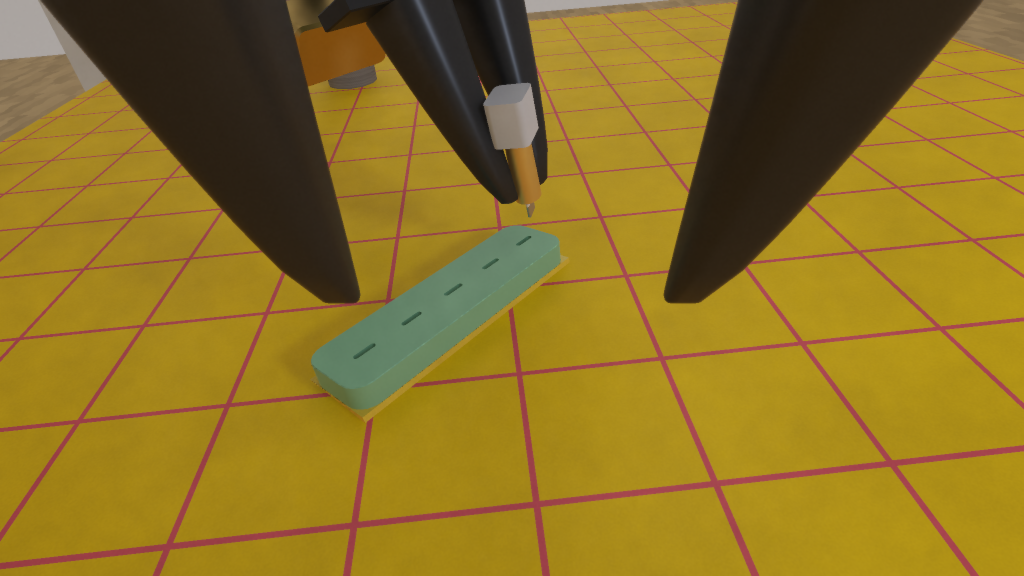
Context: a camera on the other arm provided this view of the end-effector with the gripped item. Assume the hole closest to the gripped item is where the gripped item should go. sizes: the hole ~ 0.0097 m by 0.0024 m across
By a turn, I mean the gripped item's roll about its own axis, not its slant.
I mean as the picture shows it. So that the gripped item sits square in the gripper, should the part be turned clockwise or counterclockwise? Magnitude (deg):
24° clockwise

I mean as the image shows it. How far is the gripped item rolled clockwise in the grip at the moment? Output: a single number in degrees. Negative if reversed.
-24
